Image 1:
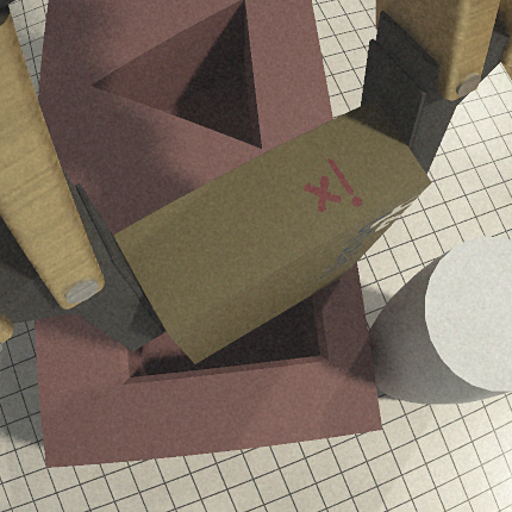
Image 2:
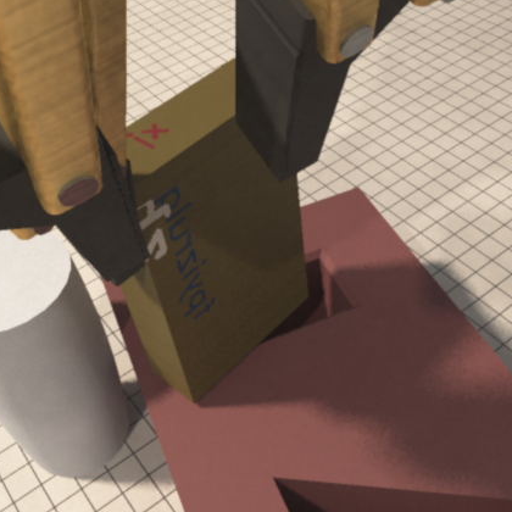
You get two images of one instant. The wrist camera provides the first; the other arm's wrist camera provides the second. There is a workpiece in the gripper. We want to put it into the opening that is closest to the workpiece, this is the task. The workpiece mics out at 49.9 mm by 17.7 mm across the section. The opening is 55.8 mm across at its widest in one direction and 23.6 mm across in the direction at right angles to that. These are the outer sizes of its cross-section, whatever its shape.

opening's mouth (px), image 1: (219, 325)
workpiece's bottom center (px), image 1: (254, 293)
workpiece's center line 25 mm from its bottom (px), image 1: (259, 274)
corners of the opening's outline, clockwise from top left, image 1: (121, 296), (310, 275), (321, 354), (128, 377)
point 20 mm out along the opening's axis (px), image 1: (215, 312)
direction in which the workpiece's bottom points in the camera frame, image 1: [-0.15, 0.16, 0.98]
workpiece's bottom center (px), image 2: (233, 333)
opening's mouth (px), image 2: (257, 306)
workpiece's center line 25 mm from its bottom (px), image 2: (220, 277)
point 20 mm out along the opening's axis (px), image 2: (252, 264)
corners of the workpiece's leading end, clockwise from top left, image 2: (153, 371), (266, 272), (308, 297), (194, 404)
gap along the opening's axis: 2.0 mm
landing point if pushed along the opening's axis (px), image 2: (233, 337)
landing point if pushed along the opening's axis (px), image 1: (254, 294)
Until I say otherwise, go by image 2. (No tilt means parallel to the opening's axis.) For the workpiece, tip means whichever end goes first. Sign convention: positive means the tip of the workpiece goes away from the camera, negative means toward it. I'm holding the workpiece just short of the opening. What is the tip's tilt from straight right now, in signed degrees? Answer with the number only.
-2
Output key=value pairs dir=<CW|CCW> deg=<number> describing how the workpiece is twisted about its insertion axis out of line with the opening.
dir=CCW deg=24
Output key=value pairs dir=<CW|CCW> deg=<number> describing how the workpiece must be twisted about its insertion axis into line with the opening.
dir=CW deg=24
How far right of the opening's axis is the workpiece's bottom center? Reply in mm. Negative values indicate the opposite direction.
-8.3
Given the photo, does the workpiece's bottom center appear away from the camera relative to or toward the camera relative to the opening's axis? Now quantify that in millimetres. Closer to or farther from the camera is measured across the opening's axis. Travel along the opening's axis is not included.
10.7 mm toward
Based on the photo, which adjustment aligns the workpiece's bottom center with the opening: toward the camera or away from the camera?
away
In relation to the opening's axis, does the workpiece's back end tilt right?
no
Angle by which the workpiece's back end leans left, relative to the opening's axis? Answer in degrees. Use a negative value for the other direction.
3
